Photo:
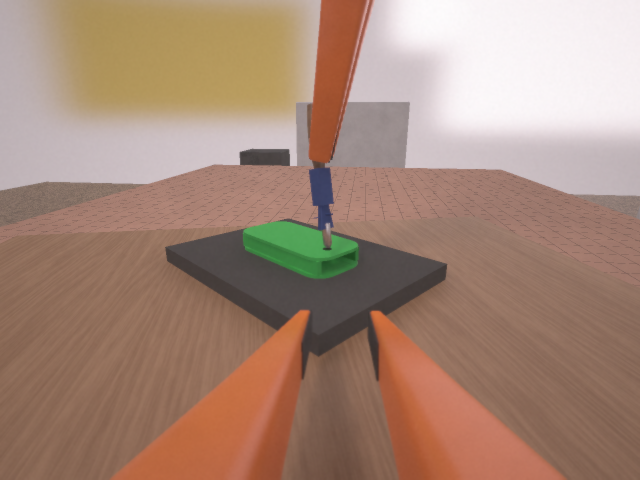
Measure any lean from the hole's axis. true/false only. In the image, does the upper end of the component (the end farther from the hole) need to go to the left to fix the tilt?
false
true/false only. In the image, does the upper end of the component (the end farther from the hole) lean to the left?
true
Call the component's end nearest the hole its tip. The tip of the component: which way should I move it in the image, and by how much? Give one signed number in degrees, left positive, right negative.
7°
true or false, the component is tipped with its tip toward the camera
true
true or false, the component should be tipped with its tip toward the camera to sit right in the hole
false
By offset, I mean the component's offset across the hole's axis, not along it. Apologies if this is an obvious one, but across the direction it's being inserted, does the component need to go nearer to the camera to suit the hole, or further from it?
further
